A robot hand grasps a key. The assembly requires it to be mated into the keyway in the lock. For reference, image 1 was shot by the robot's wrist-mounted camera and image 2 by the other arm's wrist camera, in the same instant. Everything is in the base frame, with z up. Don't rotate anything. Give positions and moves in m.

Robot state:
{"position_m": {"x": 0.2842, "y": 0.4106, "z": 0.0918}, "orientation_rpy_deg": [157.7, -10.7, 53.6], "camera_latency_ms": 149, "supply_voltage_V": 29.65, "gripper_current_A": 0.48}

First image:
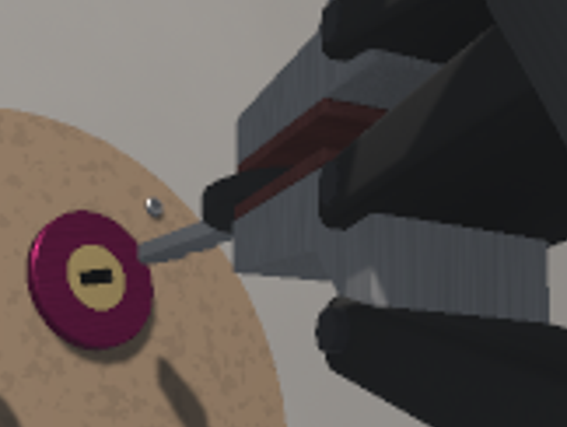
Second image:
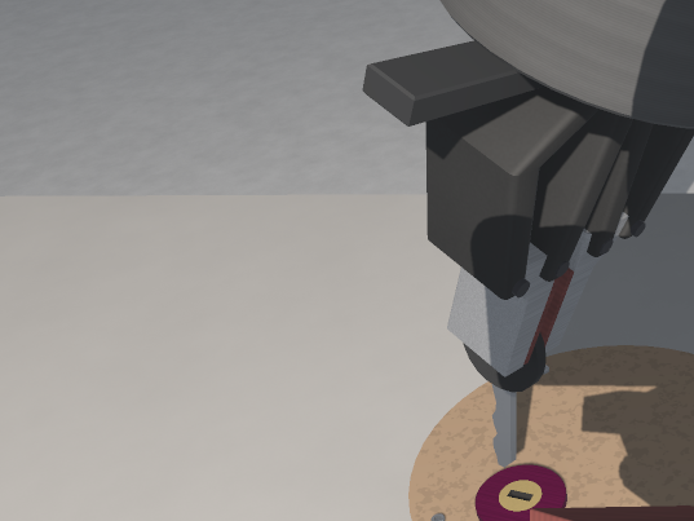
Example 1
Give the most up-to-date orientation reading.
[157.7, -10.7, 53.6]

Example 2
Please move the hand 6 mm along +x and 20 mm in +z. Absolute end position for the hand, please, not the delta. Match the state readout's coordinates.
{"x": 0.2902, "y": 0.4106, "z": 0.1118}

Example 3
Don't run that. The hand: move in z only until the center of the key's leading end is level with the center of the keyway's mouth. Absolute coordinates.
{"x": 0.2842, "y": 0.4106, "z": 0.0795}
